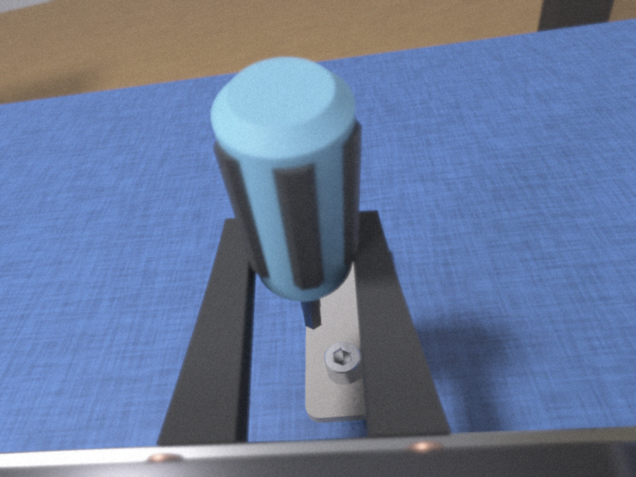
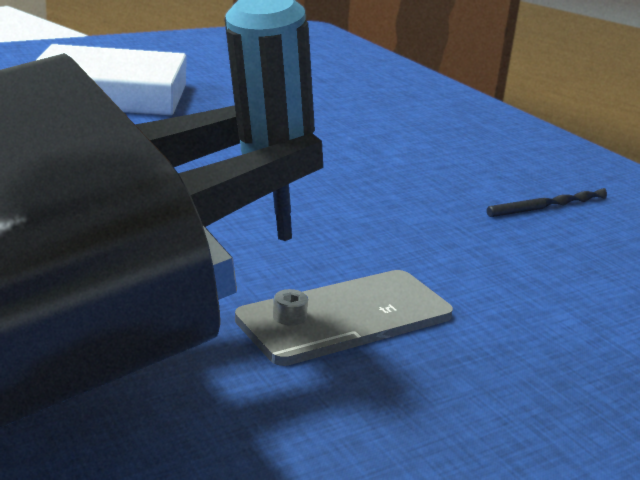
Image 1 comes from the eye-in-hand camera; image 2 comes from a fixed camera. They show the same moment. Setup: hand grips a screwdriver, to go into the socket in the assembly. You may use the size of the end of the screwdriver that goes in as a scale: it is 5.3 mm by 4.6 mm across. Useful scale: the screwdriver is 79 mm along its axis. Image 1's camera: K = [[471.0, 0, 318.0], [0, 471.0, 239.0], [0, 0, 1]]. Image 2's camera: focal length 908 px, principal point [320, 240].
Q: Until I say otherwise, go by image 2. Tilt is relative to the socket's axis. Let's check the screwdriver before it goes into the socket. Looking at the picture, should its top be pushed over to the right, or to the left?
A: Right

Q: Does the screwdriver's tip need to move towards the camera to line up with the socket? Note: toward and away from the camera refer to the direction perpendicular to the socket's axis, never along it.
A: yes

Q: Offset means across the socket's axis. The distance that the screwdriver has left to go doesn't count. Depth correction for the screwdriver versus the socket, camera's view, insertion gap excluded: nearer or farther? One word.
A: nearer

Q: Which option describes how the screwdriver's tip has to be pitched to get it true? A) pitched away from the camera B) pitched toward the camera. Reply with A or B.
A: B

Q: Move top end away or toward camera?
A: away

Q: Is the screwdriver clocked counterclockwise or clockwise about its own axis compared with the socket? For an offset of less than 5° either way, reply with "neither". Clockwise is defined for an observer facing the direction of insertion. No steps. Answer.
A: neither

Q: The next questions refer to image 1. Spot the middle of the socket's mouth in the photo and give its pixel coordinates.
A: [342, 356]

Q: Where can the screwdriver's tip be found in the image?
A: [313, 321]

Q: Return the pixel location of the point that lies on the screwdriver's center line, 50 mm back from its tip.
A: [297, 212]

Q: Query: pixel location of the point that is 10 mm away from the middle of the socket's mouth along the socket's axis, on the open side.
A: [338, 338]

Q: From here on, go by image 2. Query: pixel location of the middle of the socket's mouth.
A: [291, 297]

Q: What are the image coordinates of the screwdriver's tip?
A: [285, 237]

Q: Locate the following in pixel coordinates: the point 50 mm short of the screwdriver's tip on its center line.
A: [272, 98]

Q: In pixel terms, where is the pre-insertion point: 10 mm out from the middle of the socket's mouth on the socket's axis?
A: [292, 270]

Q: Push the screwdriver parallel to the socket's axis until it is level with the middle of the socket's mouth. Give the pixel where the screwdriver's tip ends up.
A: [282, 288]

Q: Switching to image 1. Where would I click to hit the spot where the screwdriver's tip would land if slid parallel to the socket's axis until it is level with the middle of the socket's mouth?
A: [321, 357]

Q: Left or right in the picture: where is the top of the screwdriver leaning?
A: Right
